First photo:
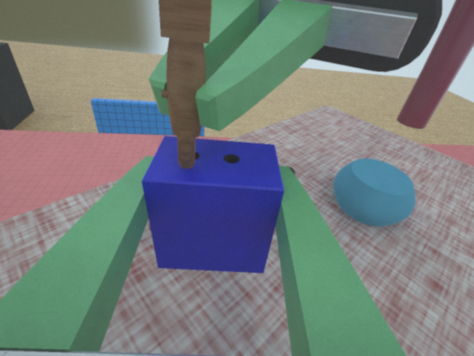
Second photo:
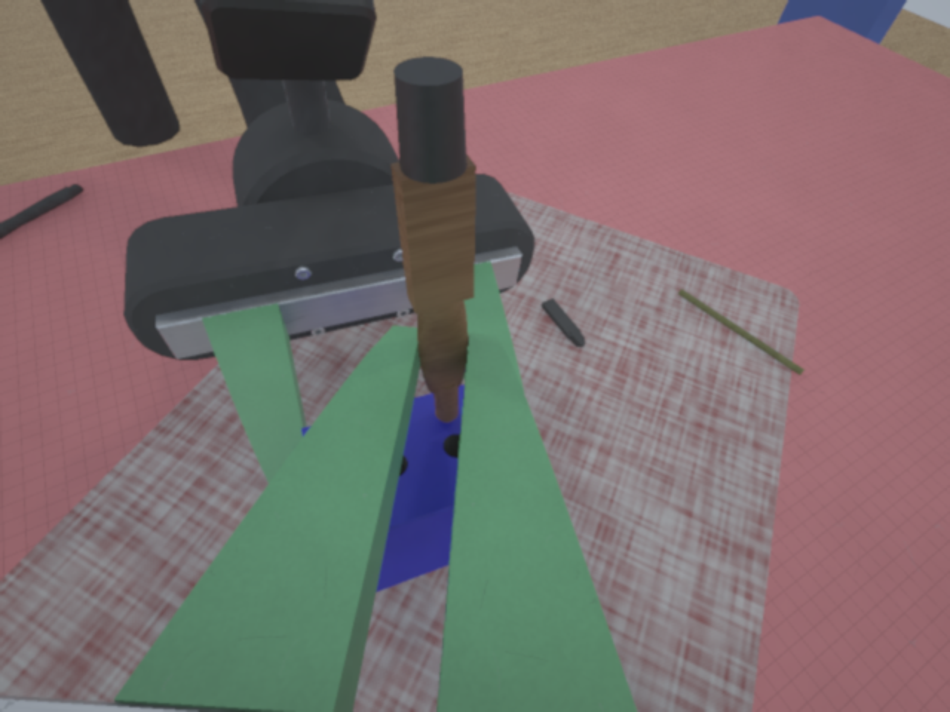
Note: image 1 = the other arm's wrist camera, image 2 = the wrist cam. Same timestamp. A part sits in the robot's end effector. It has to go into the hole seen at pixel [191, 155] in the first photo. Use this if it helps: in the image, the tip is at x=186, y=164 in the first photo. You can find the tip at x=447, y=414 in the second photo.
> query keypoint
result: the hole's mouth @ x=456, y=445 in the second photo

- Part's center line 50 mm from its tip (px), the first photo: x=186, y=24
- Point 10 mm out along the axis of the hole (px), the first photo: x=190, y=135
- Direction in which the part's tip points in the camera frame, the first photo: [-0.14, 0.75, 0.65]
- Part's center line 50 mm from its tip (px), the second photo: x=440, y=286
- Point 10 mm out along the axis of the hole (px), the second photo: x=458, y=428
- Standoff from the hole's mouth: 2 mm
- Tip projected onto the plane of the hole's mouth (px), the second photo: x=446, y=417
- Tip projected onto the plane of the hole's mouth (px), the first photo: x=186, y=168
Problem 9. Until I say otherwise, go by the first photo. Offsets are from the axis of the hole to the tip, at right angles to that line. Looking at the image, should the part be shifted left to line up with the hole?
No
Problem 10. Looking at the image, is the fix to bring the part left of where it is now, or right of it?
The fix is to bring it right.
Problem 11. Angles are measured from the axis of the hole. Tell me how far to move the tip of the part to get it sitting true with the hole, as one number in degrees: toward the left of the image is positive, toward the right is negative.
-2.1°
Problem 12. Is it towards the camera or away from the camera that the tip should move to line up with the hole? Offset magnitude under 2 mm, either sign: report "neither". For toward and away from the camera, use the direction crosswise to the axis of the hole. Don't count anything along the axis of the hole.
Away
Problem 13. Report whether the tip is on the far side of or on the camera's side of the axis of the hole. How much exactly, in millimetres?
Camera's side, 9 mm
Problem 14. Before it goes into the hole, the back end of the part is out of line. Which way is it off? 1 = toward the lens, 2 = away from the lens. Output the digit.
1
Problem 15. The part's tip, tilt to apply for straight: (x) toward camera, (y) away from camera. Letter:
x
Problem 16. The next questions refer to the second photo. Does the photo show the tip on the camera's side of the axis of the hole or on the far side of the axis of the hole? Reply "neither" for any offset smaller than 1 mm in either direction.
Far side
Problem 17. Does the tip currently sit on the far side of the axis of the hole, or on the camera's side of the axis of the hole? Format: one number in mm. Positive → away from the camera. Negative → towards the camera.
9
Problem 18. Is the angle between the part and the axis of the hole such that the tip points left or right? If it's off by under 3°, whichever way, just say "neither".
Right
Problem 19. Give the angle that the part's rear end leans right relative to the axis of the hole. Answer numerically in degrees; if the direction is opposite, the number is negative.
-4.1
